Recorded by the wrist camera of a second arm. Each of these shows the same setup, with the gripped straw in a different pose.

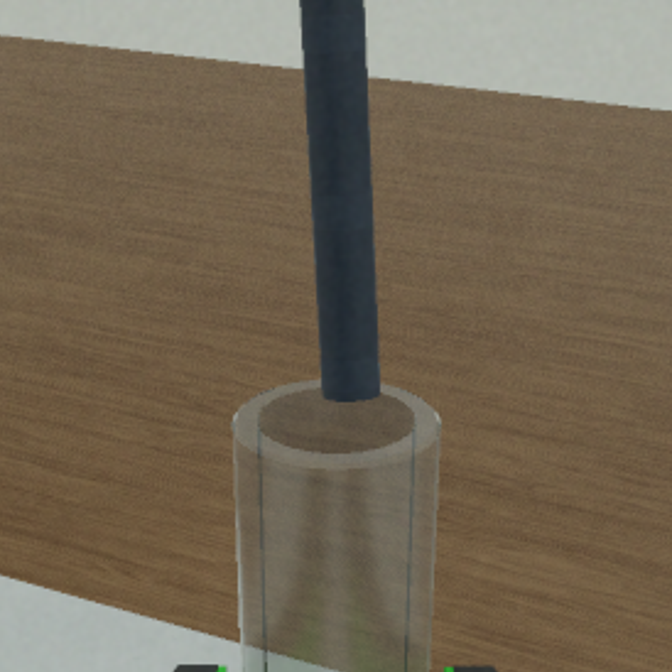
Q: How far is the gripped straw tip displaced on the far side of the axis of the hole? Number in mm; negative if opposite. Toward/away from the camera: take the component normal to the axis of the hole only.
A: -10.6
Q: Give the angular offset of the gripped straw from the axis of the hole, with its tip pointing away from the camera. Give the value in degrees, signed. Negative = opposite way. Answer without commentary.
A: -10
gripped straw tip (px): (351, 394)
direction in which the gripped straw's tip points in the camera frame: [0.06, 0.90, 0.43]

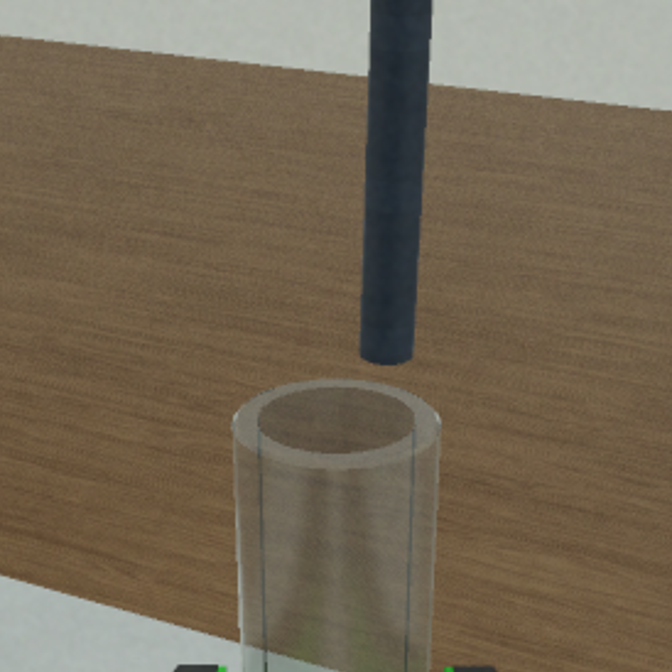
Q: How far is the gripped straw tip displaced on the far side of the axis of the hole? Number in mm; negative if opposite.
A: 1.4
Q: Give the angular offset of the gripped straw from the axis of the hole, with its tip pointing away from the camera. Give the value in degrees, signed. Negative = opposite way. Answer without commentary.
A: 2
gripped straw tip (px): (386, 354)
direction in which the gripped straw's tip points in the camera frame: [-0.01, 0.79, 0.61]

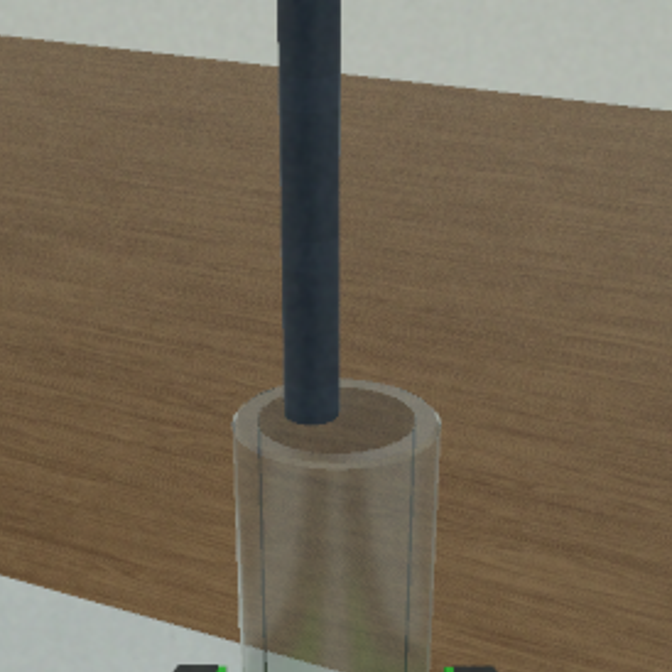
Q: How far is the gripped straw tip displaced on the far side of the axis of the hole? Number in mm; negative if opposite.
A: -3.2
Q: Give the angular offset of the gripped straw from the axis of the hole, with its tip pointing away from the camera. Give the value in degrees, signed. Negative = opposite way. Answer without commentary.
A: 0
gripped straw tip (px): (311, 413)
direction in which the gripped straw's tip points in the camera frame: [0.00, 0.81, 0.58]

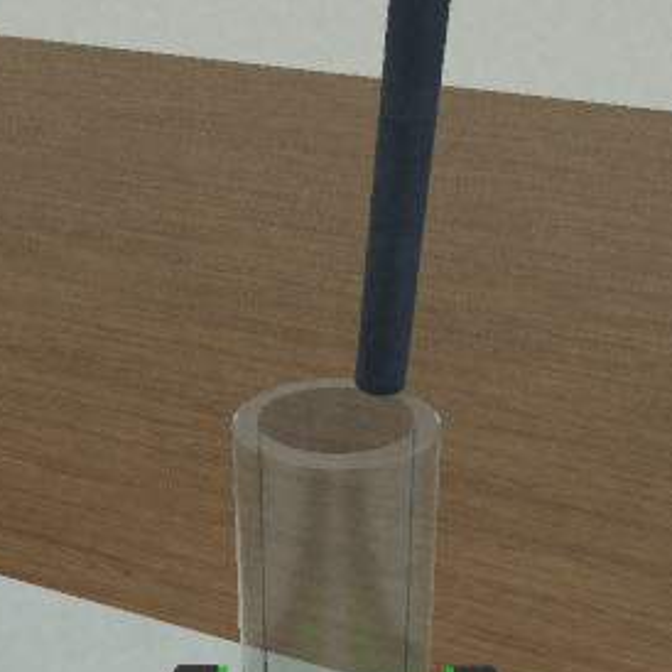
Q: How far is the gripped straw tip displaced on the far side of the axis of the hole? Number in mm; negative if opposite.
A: 7.2
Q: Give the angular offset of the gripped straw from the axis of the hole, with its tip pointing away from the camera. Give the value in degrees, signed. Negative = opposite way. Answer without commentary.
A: 10
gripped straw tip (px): (380, 381)
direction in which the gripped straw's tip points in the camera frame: [-0.06, 0.69, 0.72]

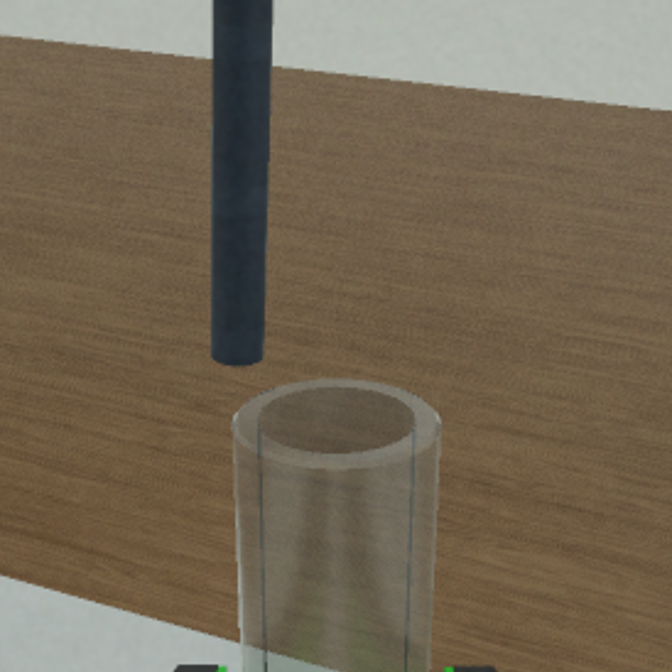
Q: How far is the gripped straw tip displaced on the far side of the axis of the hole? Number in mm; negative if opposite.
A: 3.9
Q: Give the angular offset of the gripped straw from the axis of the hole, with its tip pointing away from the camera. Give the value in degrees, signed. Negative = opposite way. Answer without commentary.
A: 3
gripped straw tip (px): (237, 354)
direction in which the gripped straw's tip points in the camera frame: [-0.05, 0.78, 0.62]

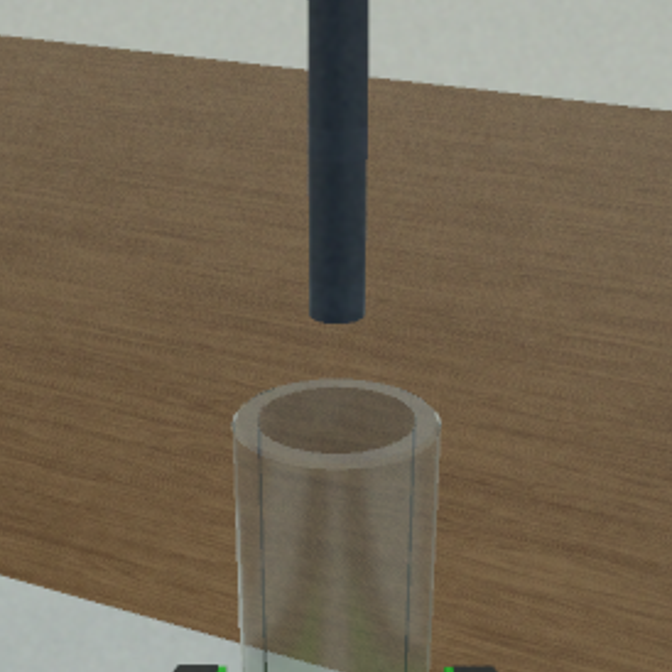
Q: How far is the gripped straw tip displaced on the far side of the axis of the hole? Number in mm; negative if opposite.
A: 0.0
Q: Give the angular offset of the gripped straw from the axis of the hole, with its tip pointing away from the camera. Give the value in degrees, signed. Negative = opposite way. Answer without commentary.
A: 0
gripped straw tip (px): (337, 313)
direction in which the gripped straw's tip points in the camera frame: [0.00, 0.81, 0.58]

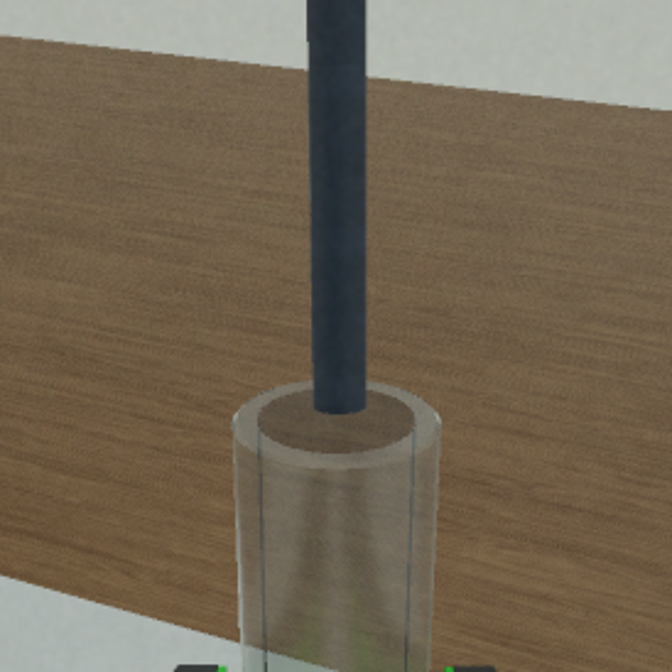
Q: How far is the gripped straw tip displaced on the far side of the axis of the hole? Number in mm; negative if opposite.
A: 0.3
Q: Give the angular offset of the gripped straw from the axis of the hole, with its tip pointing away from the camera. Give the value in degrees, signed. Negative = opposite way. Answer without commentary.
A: -9
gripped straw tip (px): (339, 407)
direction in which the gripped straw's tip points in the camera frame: [0.01, 0.89, 0.45]

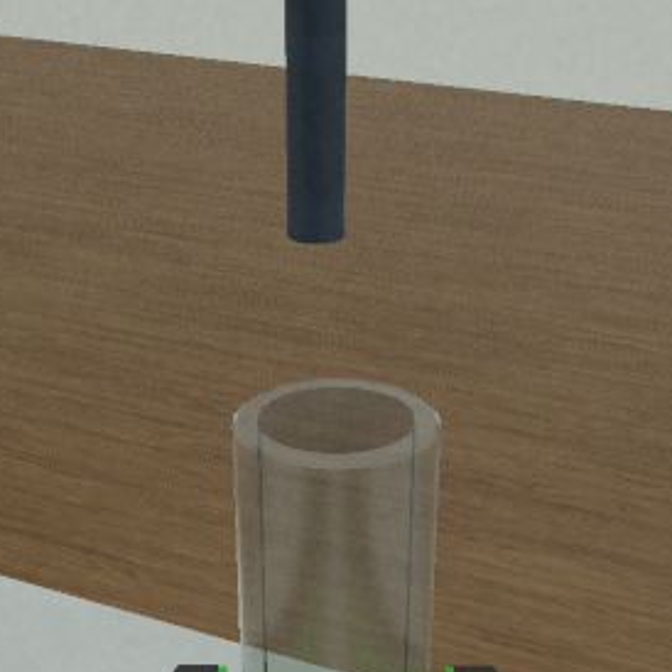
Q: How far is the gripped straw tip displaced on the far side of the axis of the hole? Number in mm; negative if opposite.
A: -0.6
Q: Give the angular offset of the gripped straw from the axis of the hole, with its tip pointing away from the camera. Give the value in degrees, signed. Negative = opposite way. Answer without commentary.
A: 0
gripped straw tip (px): (316, 235)
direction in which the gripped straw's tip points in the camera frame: [0.00, 0.81, 0.58]
